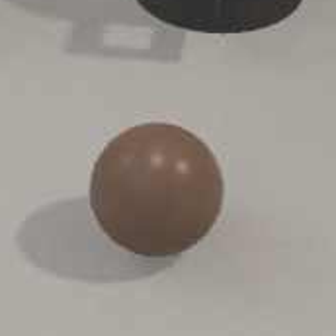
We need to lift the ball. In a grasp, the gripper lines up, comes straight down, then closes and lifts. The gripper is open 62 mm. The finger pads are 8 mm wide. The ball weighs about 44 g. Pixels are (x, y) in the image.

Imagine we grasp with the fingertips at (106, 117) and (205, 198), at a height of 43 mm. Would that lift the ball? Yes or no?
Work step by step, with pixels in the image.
Way in: clear.
The fingers overlap it by 9 mm from their tips.
They meet a corner or a slope.
That's too steep for friction to hold.
Answer: No
